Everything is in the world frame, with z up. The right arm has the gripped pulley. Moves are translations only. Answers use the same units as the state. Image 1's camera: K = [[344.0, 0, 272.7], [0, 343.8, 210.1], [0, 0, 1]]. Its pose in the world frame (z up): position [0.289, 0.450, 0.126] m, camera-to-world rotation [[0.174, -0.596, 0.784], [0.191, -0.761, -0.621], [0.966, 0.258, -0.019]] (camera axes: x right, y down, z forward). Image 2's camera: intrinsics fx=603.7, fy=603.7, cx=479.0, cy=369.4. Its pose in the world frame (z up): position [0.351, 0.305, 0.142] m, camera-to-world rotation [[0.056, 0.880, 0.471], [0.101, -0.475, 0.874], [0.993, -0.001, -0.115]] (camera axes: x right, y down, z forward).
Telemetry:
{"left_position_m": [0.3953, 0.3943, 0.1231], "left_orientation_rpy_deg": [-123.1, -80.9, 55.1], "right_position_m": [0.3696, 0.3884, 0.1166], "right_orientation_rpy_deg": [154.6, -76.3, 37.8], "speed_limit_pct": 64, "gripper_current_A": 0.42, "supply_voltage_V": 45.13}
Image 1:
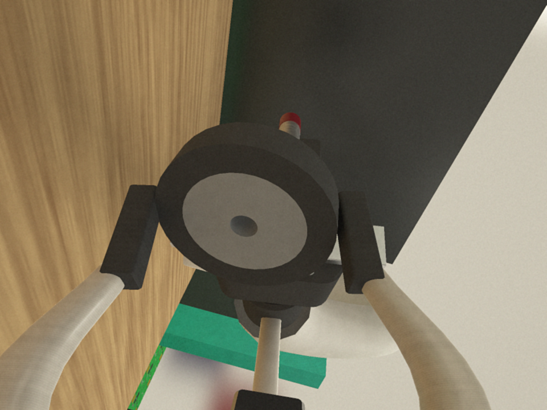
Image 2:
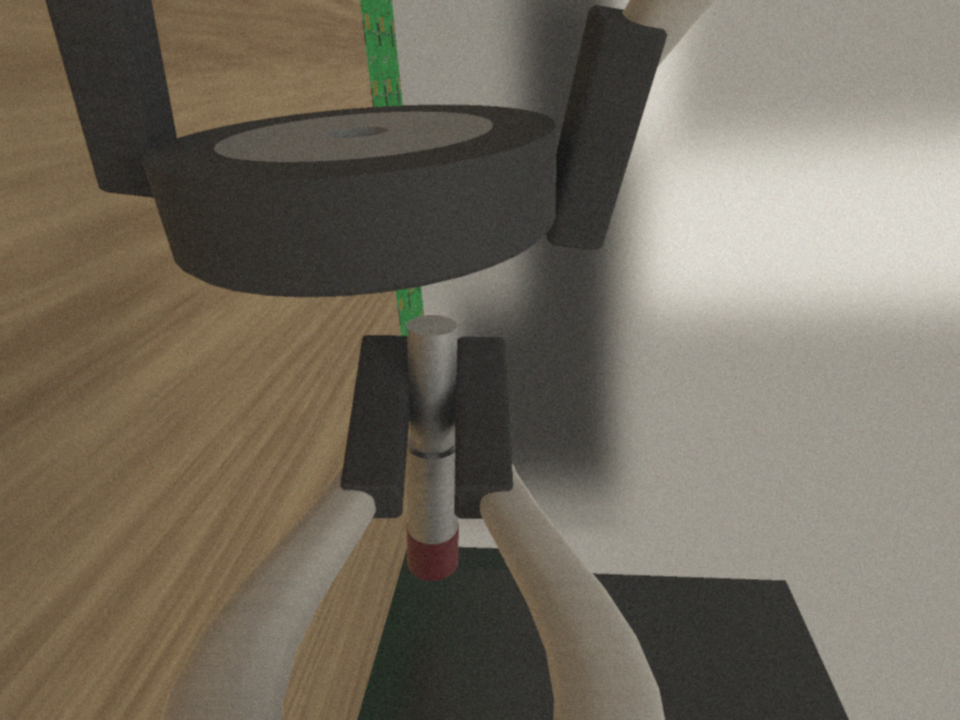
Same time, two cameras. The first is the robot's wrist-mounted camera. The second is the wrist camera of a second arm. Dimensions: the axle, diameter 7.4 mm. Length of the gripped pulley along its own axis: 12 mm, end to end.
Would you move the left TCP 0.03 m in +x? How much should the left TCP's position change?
[0.0300, 0.0000, 0.0000]
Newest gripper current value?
0.42 A
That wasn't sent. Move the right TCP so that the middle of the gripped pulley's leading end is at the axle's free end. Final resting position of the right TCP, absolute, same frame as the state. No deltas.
[0.3844, 0.3876, 0.1240]
